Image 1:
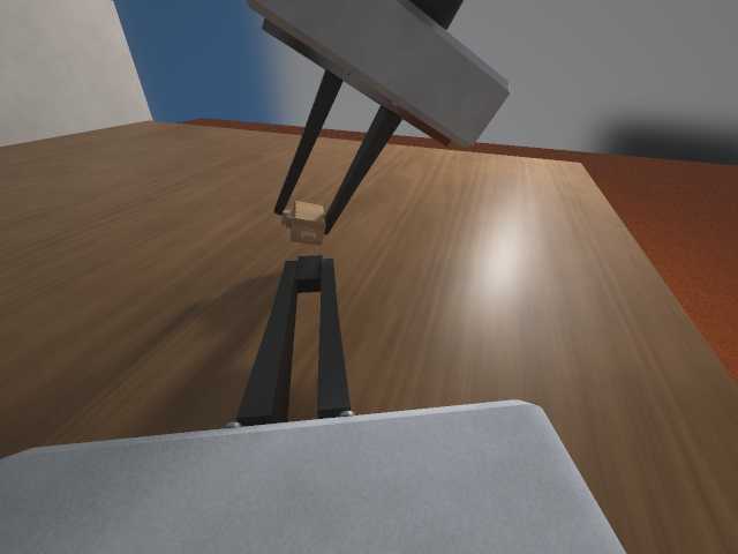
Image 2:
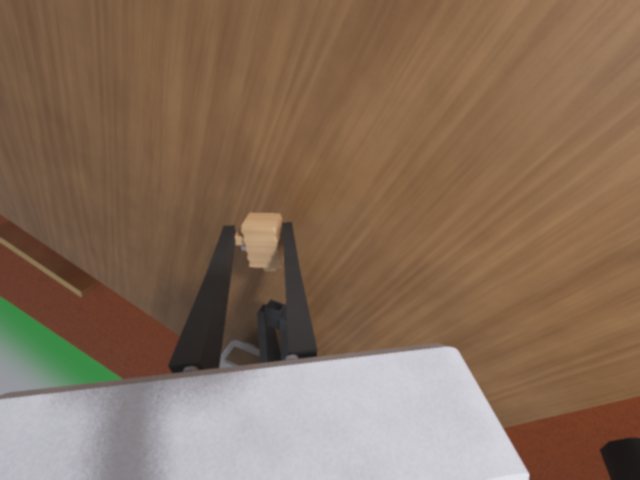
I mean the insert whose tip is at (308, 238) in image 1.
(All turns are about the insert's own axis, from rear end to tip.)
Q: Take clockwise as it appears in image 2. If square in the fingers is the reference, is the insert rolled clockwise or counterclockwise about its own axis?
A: clockwise
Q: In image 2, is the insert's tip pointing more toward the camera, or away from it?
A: away
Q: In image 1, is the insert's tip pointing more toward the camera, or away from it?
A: toward
